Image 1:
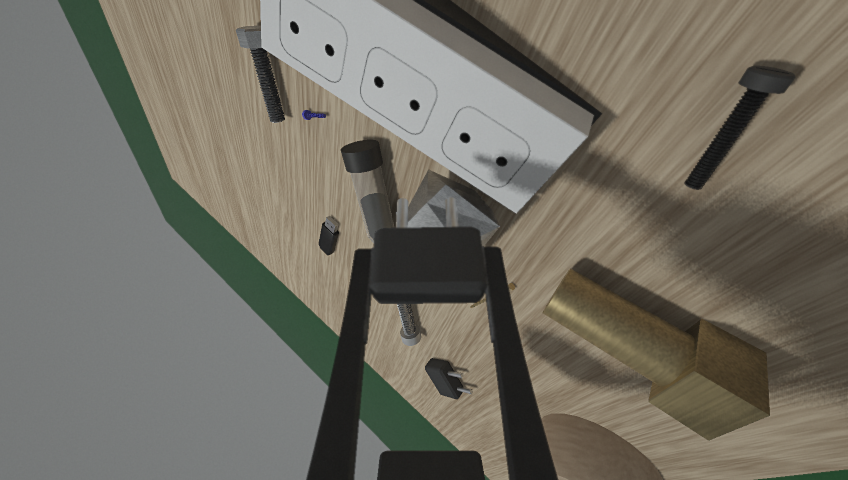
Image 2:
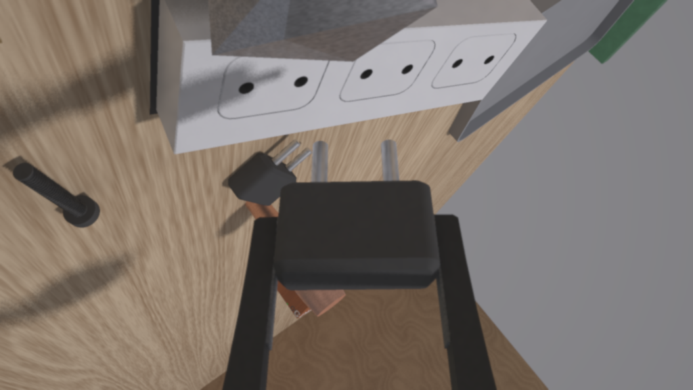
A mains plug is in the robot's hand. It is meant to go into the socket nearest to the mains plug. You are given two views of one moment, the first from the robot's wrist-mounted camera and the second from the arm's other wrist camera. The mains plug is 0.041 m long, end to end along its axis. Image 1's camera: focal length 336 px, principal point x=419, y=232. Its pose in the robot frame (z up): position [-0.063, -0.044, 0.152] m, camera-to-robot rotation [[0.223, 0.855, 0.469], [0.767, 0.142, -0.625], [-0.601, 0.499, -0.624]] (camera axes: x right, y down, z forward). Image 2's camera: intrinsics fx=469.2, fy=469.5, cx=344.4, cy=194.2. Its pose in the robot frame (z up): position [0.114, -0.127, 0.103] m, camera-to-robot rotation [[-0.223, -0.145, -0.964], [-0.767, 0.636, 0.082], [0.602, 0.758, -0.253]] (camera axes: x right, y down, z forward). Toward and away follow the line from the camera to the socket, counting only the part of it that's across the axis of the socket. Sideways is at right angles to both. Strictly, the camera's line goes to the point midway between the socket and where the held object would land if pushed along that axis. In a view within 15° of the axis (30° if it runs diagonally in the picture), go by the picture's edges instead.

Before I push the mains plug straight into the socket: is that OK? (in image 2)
No. Swing the mains plug's tail end 22° right and 18° farther from the camera, pivoting on its tip. Roll it 21° clockwise, as seen from its tail end. Shift the mains plug 12 mm left and 5 mm farther from the camera. Then push it straight in.

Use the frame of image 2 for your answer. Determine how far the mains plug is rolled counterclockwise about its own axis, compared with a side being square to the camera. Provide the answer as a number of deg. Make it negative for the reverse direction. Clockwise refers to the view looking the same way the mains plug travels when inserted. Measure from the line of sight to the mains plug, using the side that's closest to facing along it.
0
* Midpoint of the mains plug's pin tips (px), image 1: x=426, y=200
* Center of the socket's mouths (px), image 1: x=483, y=149
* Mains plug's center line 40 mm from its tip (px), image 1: x=428, y=293
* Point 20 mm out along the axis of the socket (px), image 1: x=467, y=173
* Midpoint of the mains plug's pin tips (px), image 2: x=354, y=144
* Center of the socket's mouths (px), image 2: x=274, y=84
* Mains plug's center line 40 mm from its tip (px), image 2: x=356, y=275
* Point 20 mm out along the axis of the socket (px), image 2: x=300, y=133
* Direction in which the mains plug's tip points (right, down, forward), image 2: [0.00, -0.82, 0.57]
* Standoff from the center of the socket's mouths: 34 mm
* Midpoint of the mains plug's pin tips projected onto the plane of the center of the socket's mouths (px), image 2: x=304, y=56
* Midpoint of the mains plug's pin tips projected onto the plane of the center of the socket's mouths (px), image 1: x=458, y=158

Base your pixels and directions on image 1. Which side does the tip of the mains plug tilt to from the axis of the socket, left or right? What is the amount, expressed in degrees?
Left, 28°

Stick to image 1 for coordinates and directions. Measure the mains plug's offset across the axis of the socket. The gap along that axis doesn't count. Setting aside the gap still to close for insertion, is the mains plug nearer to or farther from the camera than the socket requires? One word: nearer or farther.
farther

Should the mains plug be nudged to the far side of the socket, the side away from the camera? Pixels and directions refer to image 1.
No
